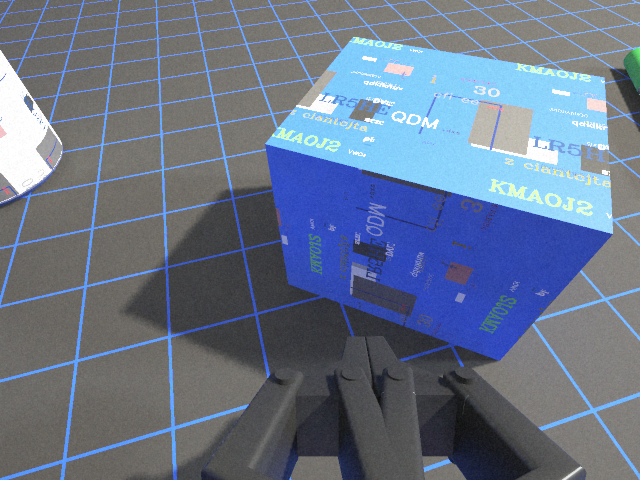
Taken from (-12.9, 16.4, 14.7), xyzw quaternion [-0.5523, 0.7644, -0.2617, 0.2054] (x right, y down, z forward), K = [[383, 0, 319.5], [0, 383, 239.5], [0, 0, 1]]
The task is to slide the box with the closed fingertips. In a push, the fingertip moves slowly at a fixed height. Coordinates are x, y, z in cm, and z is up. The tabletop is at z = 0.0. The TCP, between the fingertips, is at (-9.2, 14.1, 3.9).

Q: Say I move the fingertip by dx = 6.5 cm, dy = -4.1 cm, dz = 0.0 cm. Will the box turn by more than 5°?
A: Yes.

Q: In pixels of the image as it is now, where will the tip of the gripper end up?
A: (398, 182)

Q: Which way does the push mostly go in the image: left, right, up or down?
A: up

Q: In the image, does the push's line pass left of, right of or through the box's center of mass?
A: Left of it

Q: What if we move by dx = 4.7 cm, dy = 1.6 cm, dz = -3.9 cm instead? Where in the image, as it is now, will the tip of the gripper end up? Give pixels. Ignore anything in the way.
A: (282, 306)

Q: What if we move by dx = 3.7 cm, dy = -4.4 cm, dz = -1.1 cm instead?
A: (433, 249)

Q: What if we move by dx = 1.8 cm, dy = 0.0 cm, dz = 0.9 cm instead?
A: (343, 293)
